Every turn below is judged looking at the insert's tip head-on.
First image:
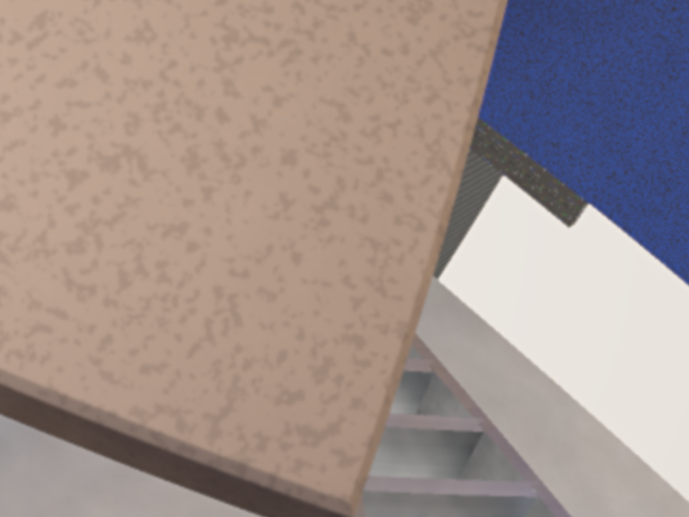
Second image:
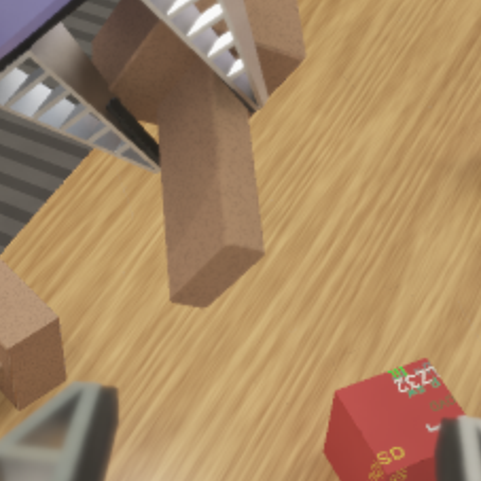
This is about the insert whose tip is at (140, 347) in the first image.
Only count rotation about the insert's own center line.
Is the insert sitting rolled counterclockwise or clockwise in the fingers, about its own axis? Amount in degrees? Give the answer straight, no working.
16° counterclockwise

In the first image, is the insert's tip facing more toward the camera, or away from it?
Away
